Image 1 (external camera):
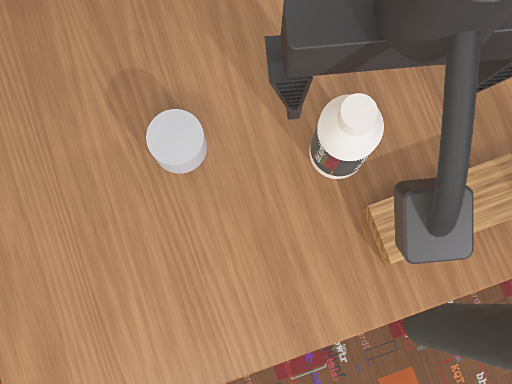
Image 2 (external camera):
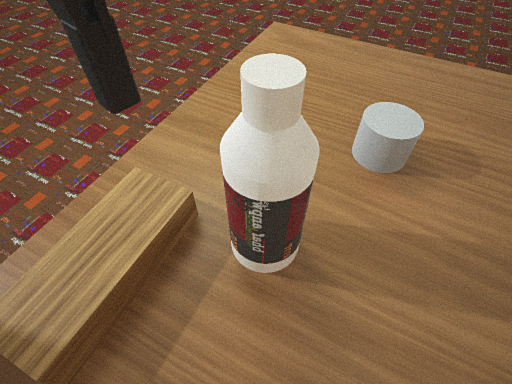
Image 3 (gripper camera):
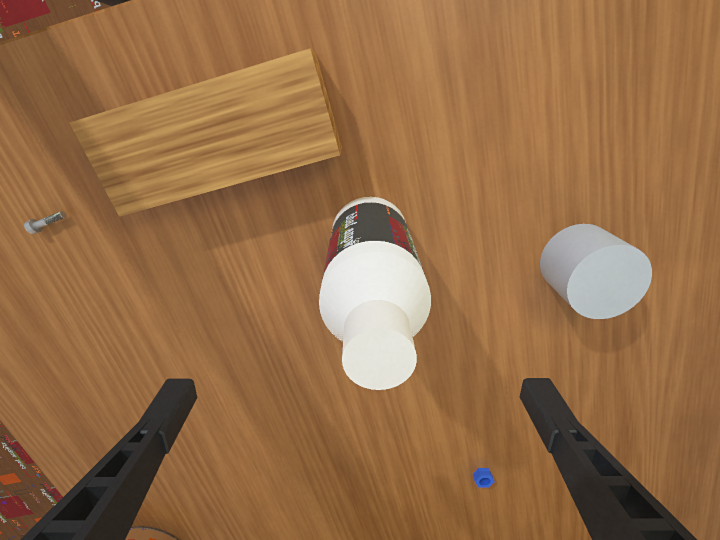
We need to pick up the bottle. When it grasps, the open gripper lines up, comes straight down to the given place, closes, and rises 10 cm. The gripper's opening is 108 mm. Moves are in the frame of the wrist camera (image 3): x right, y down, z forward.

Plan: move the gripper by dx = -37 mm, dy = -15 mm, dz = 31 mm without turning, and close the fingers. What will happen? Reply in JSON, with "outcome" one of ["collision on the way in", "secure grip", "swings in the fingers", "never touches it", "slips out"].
{"outcome": "collision on the way in"}

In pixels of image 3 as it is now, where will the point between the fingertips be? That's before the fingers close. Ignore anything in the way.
[267, 329]

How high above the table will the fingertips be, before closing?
127 mm

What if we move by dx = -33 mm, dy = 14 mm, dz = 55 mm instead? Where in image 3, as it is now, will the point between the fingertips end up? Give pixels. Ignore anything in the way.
[289, 383]

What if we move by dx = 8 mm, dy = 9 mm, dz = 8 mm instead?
[381, 406]
